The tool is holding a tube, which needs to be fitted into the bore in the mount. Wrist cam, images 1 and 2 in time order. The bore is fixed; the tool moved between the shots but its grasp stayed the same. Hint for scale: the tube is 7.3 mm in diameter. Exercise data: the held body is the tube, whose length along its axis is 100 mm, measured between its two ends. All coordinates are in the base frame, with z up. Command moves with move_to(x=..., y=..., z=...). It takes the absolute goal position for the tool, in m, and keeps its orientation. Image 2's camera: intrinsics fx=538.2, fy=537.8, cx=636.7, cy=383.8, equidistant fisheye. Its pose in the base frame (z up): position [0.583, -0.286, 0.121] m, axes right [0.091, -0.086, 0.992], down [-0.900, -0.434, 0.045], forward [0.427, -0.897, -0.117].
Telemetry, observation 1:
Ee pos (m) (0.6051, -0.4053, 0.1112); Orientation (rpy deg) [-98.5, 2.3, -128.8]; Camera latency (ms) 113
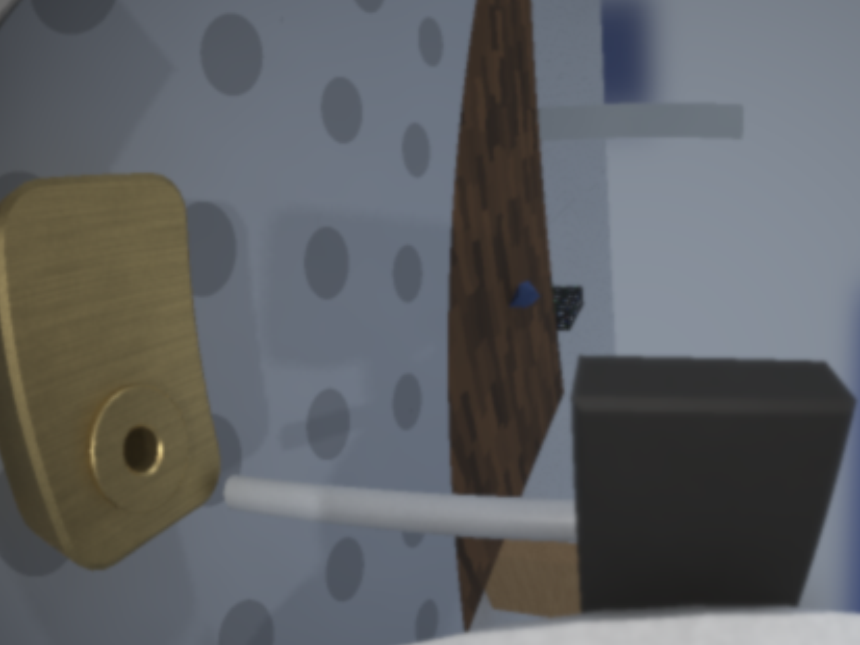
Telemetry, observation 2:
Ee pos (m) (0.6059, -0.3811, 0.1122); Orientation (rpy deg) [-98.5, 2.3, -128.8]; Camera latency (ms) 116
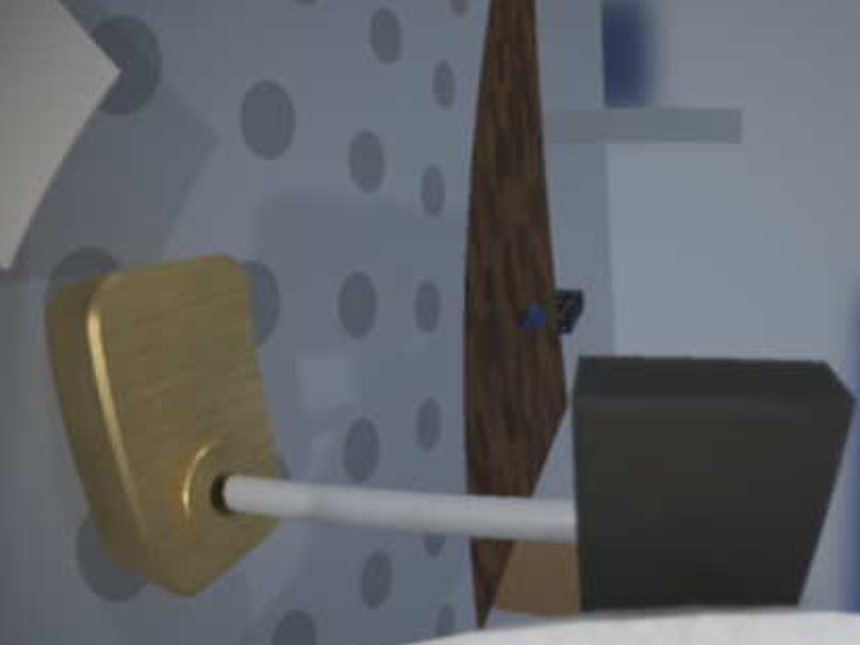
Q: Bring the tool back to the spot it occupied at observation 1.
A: move_to(x=0.6051, y=-0.4053, z=0.1112)
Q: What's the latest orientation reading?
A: [-98.5, 2.3, -128.8]
